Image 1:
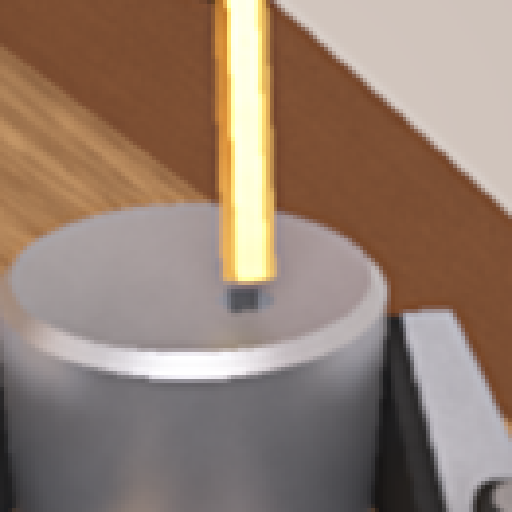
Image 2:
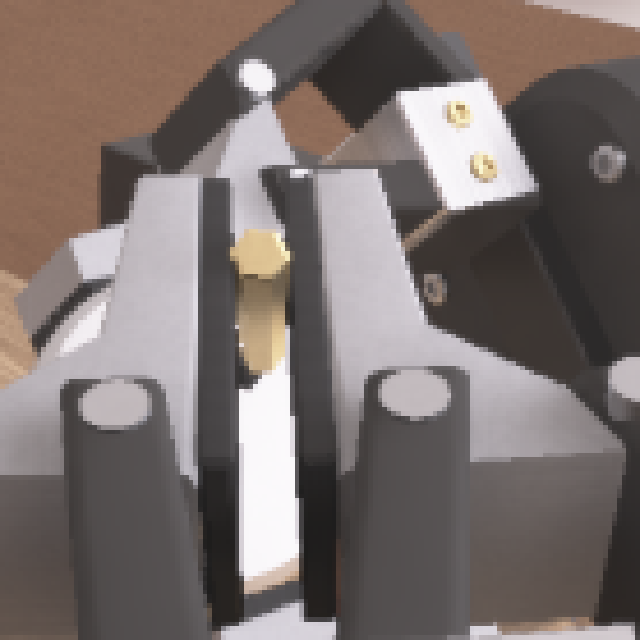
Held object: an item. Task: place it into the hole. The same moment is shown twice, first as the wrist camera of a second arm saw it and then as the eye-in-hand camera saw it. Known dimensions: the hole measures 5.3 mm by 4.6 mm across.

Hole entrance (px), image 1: [245, 299]
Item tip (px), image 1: [248, 280]
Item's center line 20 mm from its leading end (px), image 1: [241, 44]
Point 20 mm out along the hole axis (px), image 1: [247, 75]
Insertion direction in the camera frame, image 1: [0.00, 0.93, 0.36]
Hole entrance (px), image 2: [241, 368]
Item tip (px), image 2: [263, 355]
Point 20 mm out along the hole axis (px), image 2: [312, 304]
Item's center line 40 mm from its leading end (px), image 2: [260, 270]
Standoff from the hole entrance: 3 mm
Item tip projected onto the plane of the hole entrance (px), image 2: [254, 362]
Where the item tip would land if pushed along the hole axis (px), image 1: [248, 308]
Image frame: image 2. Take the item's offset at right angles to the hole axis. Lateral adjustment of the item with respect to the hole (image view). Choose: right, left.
Left
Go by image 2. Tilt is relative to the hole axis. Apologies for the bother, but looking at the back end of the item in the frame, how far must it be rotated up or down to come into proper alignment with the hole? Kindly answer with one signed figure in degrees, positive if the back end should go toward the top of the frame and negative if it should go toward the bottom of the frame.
+9.6°
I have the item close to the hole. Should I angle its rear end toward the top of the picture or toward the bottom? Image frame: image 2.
Top
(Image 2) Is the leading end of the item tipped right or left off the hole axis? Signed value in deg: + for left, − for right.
-20.0
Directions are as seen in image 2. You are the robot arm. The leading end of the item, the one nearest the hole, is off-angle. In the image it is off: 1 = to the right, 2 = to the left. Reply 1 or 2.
1
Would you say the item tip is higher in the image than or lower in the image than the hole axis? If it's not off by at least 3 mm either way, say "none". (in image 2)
none
